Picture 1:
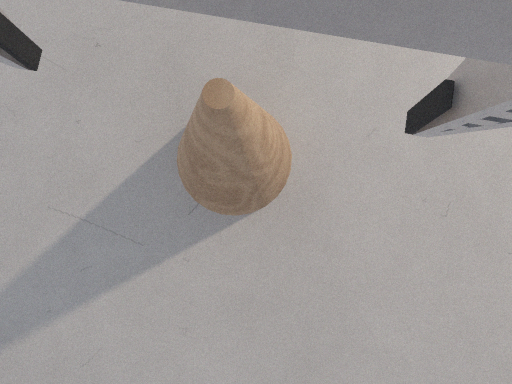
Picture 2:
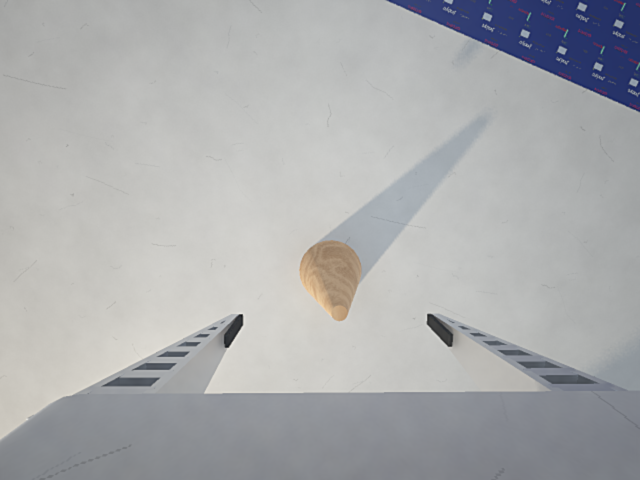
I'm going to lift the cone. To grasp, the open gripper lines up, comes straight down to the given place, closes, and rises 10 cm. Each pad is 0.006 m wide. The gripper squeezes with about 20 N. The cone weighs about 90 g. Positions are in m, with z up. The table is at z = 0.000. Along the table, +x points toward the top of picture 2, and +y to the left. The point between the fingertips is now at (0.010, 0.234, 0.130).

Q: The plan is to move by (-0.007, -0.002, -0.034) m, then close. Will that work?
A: Yes.

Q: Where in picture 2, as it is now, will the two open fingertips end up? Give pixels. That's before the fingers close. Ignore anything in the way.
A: (261, 306) and (405, 305)

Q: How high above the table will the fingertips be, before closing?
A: 0.096 m

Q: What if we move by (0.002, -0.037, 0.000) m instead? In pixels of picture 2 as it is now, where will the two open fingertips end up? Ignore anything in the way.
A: (312, 315) and (494, 314)

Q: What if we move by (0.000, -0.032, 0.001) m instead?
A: (302, 319) and (485, 319)

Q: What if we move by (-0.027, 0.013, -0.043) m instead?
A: (245, 328) and (380, 327)

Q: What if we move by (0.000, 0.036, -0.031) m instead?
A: (204, 298) and (352, 297)
